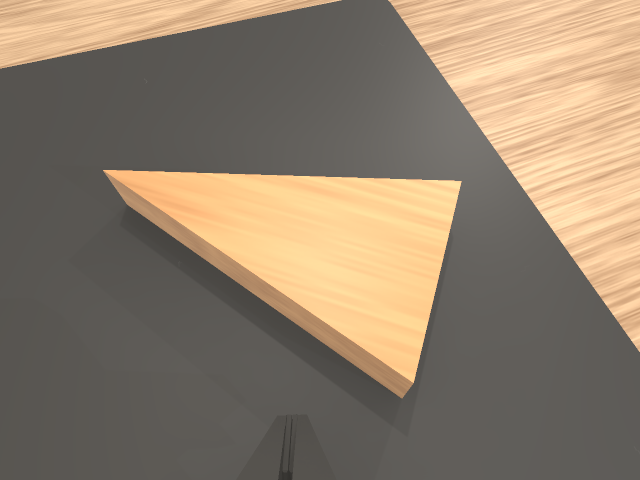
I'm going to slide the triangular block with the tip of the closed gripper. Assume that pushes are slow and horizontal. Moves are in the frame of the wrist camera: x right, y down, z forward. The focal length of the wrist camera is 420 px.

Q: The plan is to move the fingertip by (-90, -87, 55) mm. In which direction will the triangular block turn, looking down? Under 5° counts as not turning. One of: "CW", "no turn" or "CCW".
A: no turn
